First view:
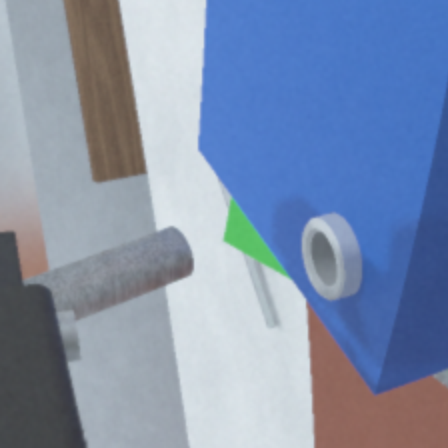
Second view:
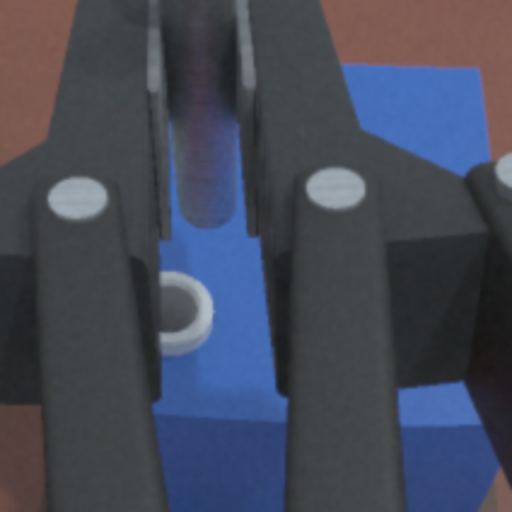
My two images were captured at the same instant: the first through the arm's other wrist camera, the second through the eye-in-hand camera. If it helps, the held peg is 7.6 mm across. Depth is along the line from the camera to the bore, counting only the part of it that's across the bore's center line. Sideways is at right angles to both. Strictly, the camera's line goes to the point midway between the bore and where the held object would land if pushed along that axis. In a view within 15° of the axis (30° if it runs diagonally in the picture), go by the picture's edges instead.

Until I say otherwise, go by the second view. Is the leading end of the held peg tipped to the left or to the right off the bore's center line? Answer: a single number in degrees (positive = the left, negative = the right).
-1.8
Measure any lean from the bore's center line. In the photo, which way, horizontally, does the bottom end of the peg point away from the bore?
Right
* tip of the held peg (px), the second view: (207, 203)
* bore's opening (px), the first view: (320, 259)
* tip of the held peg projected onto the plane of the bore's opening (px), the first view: (314, 218)
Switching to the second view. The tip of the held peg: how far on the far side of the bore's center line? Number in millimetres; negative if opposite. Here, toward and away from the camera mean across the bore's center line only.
3.0
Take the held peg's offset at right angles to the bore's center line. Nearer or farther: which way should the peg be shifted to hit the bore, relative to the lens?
Nearer
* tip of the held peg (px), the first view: (179, 251)
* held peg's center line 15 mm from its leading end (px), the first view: (84, 287)
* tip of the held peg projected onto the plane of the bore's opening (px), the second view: (207, 288)
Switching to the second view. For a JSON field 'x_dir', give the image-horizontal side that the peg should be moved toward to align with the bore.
left
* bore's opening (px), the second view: (167, 306)
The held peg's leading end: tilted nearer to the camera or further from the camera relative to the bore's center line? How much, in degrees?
further, 10.7°
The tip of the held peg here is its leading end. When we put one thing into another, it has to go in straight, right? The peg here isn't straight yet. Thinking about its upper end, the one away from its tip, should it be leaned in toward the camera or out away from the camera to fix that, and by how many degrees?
Out away from the camera, 10.7 degrees.
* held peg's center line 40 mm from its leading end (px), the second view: (199, 38)
